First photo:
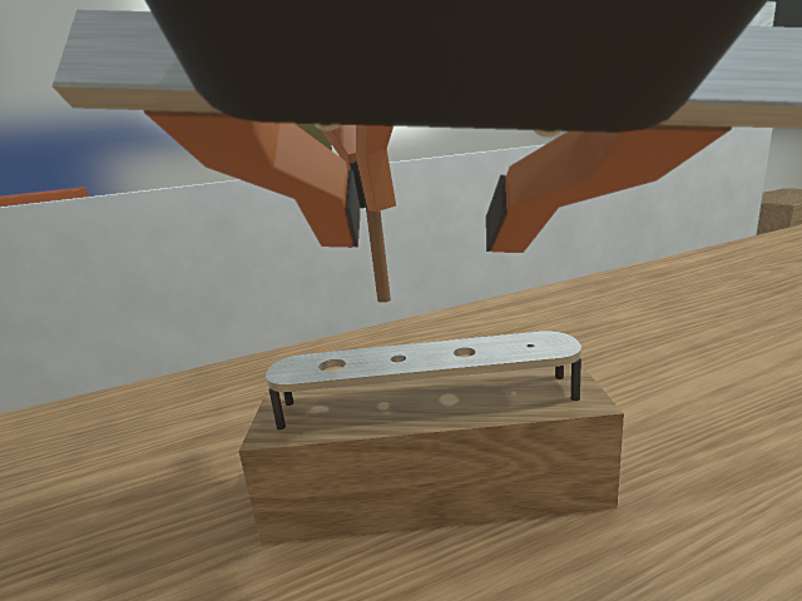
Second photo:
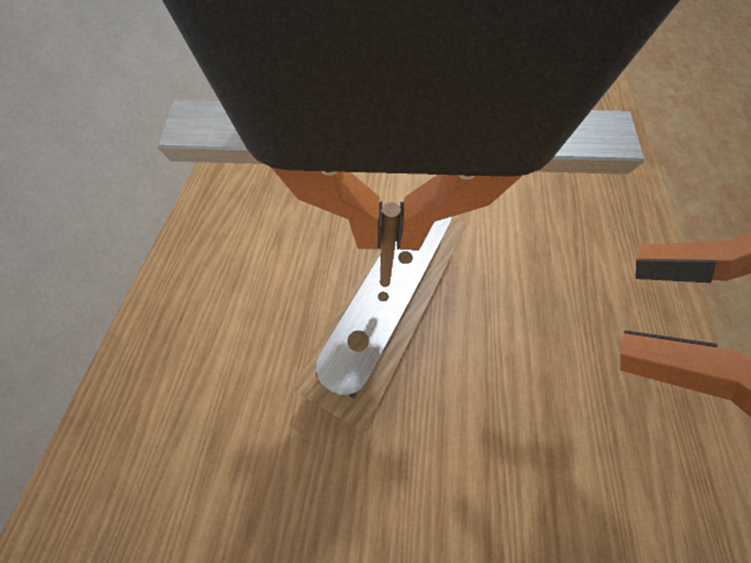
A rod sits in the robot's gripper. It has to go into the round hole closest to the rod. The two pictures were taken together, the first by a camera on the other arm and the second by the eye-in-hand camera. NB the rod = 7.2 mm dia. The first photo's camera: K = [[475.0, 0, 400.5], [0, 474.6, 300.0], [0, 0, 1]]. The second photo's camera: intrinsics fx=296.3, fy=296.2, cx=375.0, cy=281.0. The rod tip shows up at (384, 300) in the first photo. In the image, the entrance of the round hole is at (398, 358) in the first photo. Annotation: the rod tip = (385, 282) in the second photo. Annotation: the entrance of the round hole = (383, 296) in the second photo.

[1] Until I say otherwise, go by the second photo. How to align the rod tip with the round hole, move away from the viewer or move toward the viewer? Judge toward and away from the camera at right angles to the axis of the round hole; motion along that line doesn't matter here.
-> away

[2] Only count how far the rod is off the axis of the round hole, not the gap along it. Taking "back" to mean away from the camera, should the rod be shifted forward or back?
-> back

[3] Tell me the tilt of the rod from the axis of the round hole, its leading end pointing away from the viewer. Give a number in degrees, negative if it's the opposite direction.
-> +1
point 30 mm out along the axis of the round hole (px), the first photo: (393, 308)
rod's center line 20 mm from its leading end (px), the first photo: (379, 263)
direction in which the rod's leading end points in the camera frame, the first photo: [0.10, 0.94, 0.34]
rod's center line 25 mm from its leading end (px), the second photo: (386, 263)
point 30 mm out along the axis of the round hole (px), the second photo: (384, 279)
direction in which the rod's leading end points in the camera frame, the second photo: [-0.01, 0.40, 0.92]
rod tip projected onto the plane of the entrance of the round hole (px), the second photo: (383, 302)
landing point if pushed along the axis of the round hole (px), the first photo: (390, 361)
